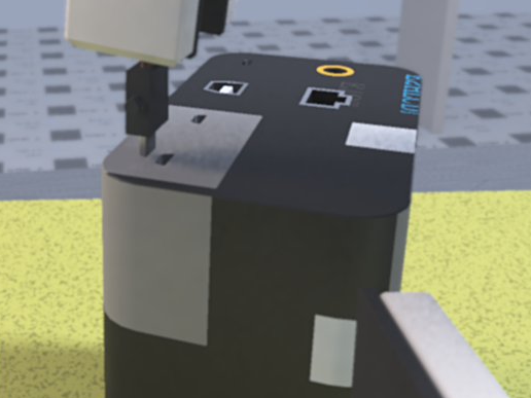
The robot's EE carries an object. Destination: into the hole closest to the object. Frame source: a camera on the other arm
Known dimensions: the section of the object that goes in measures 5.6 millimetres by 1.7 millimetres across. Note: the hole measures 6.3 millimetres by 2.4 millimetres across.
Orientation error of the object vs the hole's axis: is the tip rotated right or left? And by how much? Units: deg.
0.0°

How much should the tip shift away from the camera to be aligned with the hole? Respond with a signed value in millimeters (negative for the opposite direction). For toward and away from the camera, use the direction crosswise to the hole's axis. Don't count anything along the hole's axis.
-1

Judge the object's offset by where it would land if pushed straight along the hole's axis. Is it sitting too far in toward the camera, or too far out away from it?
Too far out away from it

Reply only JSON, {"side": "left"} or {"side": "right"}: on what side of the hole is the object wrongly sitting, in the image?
{"side": "left"}

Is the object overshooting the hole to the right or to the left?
left
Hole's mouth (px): [163, 158]
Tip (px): [147, 152]
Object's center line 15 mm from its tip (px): [147, 80]
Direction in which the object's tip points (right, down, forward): [0.00, 0.95, 0.32]
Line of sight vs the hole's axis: 67.3°
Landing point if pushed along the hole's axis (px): [147, 156]
